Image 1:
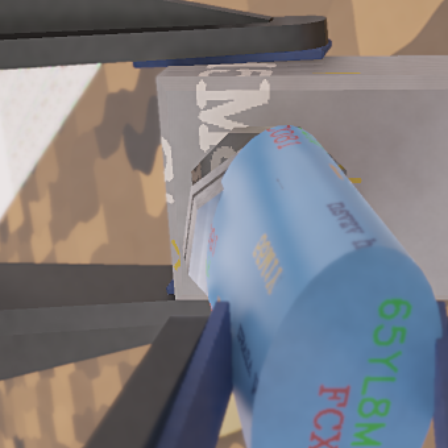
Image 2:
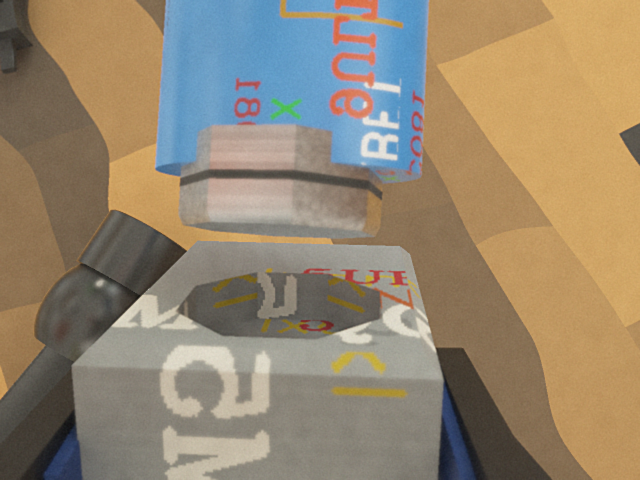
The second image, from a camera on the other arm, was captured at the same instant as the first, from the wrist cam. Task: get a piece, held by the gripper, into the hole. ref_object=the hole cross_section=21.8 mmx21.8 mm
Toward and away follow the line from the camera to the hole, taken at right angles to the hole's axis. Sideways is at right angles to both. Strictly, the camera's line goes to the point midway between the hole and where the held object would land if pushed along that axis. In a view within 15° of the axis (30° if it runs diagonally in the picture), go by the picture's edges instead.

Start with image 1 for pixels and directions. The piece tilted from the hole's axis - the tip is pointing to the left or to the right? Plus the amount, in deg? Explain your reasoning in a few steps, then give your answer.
Tip at (263, 220)
30 mm back along its center line: (313, 328)
If it were straight, that would be at (224, 328)
The difference has a component of 83.8 px to the right
At about 9.9 px/mm, that's 83.8 / 9.9 = 8.5 mm
Its back end leans asin(8.5 / 30) = 16° that way, so its tip points to the left
So: Left, 16 deg
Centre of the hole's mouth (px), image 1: (270, 201)
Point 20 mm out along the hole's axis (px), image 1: (250, 258)
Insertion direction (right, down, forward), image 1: [0.03, -0.32, 0.95]
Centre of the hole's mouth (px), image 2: (282, 300)
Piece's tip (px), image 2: (280, 231)
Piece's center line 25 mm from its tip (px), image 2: (293, 6)
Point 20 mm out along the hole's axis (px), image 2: (282, 118)
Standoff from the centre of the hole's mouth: 8.0 mm
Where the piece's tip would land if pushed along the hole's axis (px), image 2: (280, 300)
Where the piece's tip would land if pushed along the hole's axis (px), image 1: (270, 200)
